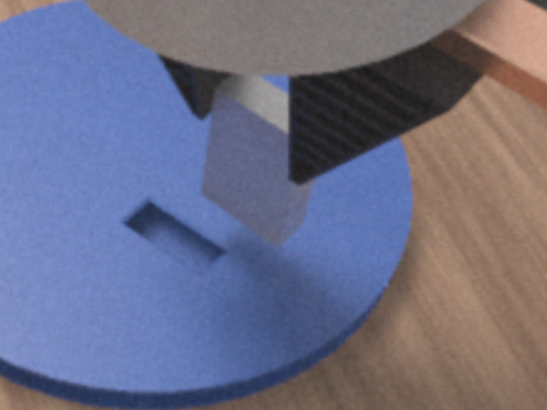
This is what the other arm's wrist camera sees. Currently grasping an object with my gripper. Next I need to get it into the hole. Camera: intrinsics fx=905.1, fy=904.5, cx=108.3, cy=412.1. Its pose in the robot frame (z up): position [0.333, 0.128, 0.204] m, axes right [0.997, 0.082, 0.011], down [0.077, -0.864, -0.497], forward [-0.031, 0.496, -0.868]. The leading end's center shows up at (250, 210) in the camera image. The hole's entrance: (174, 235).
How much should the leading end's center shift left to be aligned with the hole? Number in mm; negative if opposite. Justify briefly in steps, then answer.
Leading end at (250, 210), hole at (174, 235)
Gap along the axis ≈ 14.0 mm
Pushed straight in, it lands at (242, 245)
Its miss has a component of 68.6 px right
Scale that way ≈ 3.61 px/mm
Offset = 68.6 / 3.61 = 19.0 mm
Answer: 19.0
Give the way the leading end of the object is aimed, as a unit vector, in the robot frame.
[0.00, 0.00, -1.00]
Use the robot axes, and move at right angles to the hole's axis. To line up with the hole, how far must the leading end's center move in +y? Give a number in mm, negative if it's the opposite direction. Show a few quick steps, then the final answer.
Move right ≈ -19.0 mm, along [1.00, -0.10, 0.00]
Move away from the camera ≈ 0.0 mm, along [0.10, 1.00, 0.00]
y: -19.0 × -0.1 + 0.0 × 1.0 = 1.9 mm
Answer: 1.9
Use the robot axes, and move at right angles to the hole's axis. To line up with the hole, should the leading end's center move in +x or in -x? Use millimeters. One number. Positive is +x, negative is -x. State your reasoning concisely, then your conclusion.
Move right ≈ -19.0 mm, along [1.00, -0.10, 0.00]
Move away from the camera ≈ 0.0 mm, along [0.10, 1.00, 0.00]
x: -19.0 × 1.0 + 0.0 × 0.1 = -19.0 mm
Answer: -19.0
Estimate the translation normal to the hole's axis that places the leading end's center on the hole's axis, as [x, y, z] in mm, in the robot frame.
[-18.9, 1.9, 0.0]
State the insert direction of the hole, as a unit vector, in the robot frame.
[0.00, 0.00, -1.00]
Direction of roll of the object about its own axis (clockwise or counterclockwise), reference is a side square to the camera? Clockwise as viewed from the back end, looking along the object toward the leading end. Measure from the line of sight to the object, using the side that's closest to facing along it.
Clockwise
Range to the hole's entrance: 25.8 cm
